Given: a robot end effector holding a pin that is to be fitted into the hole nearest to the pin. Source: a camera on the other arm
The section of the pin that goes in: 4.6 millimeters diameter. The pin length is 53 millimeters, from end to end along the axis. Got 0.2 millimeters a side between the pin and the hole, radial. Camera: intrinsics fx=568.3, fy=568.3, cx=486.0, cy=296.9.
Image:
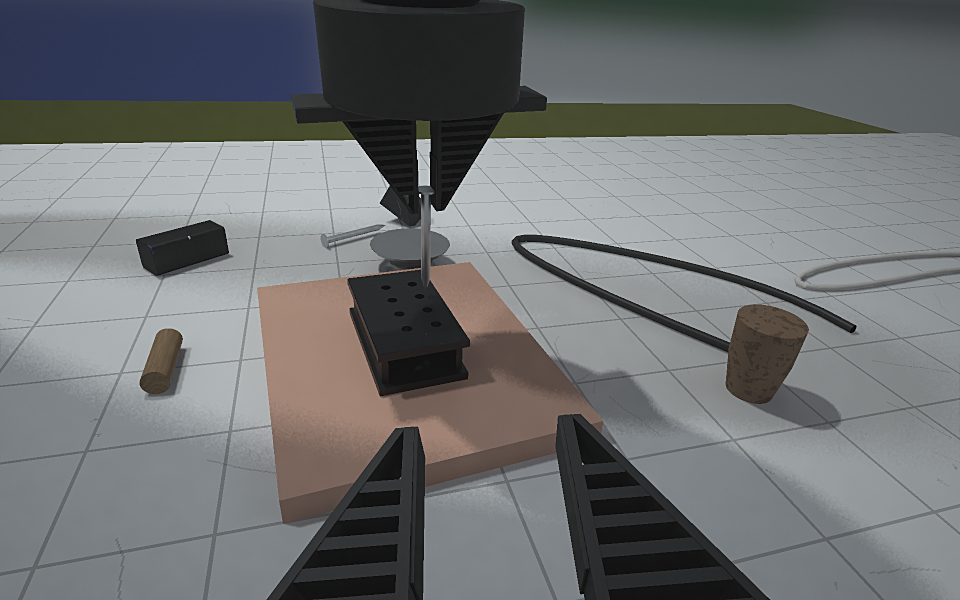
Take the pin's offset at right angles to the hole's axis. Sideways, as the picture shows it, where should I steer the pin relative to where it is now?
Further left
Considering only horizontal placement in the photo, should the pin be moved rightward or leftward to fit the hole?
It should be moved leftward.
